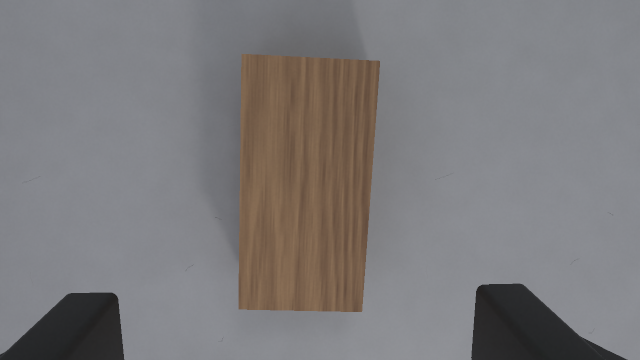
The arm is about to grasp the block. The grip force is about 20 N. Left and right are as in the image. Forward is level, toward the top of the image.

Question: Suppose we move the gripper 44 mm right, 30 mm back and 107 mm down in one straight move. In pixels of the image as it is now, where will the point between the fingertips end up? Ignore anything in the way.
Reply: (399, 261)

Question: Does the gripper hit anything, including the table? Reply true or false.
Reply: true

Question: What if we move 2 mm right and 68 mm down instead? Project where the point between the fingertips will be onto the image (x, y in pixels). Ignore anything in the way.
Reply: (305, 225)

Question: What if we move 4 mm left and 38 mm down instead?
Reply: (284, 259)

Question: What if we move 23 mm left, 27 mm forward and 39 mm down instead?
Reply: (213, 163)

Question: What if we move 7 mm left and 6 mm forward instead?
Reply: (264, 300)

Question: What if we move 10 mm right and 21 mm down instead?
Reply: (342, 284)

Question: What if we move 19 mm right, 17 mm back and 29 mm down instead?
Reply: (371, 328)
